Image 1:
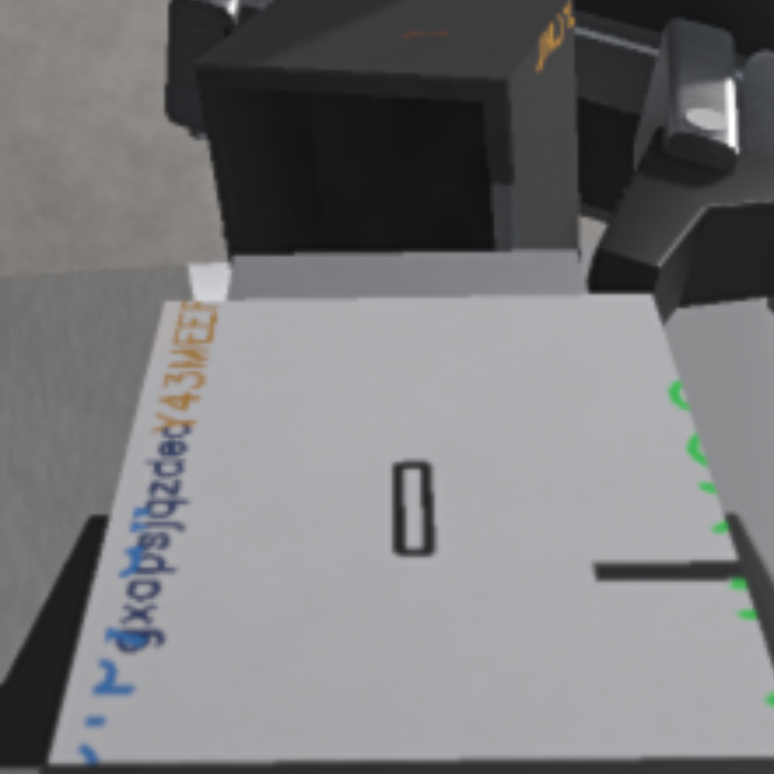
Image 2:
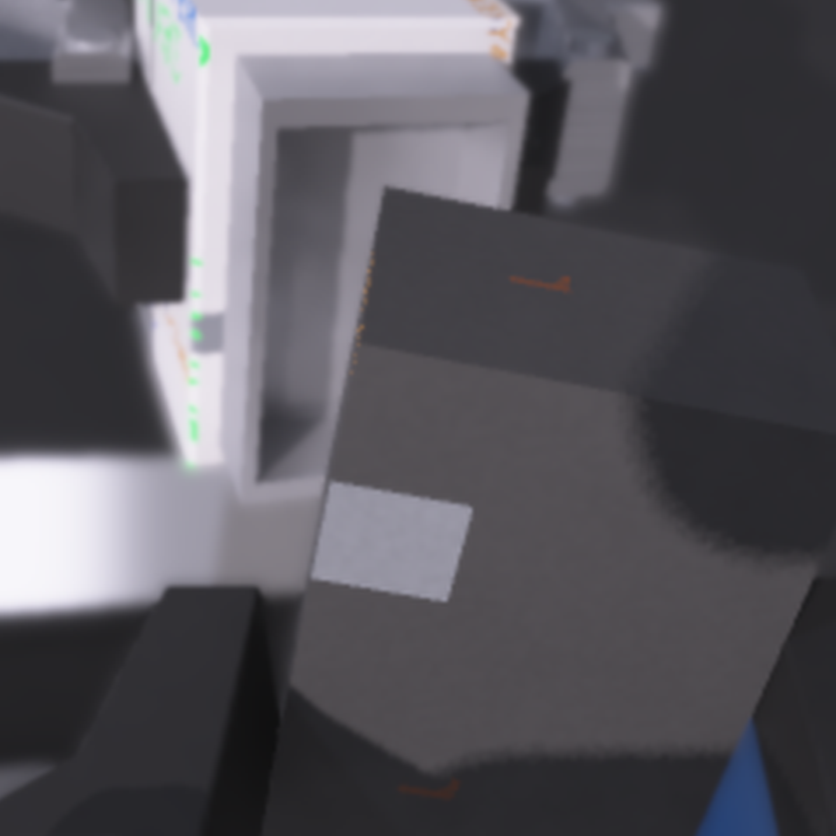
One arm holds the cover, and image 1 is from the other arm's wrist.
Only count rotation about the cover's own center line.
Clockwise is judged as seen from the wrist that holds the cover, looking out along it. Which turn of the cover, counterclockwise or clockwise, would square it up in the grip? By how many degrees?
14° counterclockwise
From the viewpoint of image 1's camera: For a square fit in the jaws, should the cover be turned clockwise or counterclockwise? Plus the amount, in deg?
14° clockwise
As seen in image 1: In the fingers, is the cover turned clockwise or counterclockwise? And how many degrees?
14° counterclockwise
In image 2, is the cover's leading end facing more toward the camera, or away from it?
away
